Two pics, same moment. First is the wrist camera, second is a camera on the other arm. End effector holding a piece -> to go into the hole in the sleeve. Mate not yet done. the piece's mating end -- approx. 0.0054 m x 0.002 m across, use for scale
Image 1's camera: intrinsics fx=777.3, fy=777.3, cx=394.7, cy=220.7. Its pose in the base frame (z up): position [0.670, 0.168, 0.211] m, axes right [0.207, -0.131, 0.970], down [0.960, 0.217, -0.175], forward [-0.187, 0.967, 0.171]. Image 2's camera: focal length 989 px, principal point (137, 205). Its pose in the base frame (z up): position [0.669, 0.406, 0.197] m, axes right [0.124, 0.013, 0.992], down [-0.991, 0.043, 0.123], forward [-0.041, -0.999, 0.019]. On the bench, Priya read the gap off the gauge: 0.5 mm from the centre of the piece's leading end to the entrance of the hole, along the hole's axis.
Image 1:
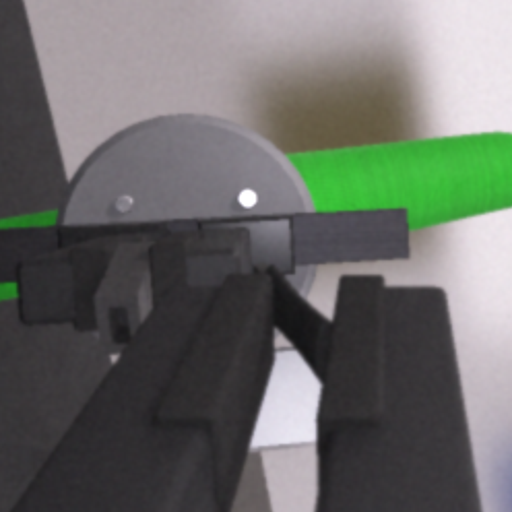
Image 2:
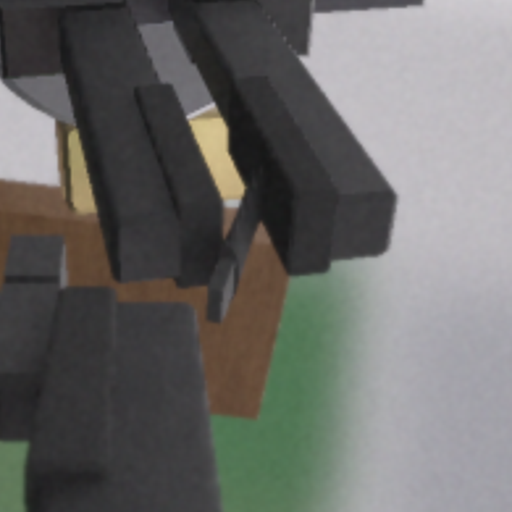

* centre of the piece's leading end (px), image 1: (259, 279)
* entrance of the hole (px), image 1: (119, 325)
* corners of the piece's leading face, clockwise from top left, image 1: (252, 263), (265, 261), (267, 295), (253, 297)
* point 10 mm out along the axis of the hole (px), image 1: (107, 358)
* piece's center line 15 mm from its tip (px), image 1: (292, 316)
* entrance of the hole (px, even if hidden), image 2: (40, 268)
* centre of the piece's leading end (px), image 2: (214, 306)
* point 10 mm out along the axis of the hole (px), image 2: (46, 220)
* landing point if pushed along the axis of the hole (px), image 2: (214, 308)
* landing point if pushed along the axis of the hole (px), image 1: (259, 278)

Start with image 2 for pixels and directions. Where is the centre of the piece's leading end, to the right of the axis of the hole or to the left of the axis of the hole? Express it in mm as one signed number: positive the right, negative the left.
21.0

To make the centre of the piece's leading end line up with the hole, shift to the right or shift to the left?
left

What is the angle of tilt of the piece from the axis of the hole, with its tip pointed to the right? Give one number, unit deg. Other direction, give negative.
-16.7

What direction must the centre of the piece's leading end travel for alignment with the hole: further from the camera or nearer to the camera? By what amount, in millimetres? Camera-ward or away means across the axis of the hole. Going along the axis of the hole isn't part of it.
nearer, 5.9 mm

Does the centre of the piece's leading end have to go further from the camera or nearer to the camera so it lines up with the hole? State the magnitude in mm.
nearer, 5.9 mm

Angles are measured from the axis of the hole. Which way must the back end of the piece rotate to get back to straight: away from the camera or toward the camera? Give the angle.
Toward the camera, 1.8°

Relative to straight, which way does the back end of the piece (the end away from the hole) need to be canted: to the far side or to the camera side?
Camera side

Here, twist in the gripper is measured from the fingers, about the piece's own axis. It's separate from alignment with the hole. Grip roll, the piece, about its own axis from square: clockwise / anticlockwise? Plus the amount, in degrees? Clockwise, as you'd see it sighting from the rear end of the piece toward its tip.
anticlockwise, 0.3°
